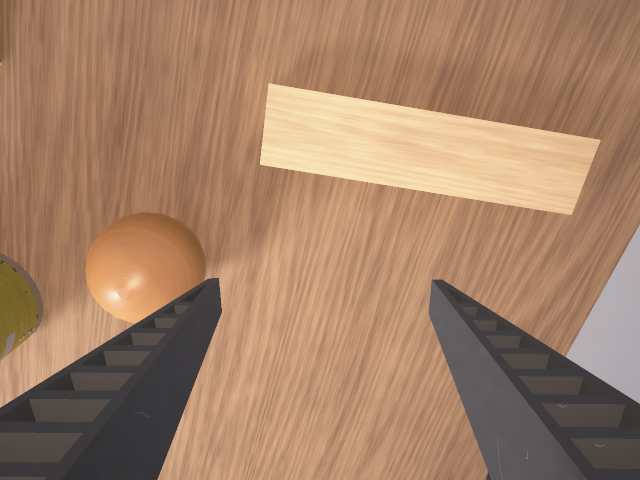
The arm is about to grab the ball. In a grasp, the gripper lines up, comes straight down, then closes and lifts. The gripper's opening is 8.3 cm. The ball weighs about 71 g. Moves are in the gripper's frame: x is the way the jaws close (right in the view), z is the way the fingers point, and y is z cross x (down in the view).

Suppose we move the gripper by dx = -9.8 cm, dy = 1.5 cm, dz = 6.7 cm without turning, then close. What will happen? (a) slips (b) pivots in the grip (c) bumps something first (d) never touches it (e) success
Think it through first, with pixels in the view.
Open fingertips: [80, 262] and [225, 263]
Their height above the table: 2.5 cm
Way in: clear.
The fingers overlap it by 3.6 cm from their tips.
Width at the pads: 6.0 cm
Once gripped, the pads press on it head-on.
Weight: about 71 g
Center of mass: [149, 267], 0.1 cm horizontally from the middle of where it's gripped
The pads can hold that.
Answer: e

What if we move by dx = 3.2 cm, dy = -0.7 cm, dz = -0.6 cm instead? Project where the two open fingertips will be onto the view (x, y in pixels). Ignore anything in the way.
[301, 286] and [522, 288]

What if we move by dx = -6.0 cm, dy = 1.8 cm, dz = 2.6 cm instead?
[111, 303] and [285, 304]

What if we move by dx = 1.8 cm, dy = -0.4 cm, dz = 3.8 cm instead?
[276, 250] and [448, 251]

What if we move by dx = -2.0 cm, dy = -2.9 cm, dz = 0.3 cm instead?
[162, 223] and [381, 224]

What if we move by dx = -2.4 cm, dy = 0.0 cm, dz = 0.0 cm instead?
[159, 294] and [368, 296]

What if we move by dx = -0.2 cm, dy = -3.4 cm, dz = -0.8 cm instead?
[201, 219] and [440, 220]

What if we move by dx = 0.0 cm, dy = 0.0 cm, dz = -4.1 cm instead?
[186, 359] and [463, 361]
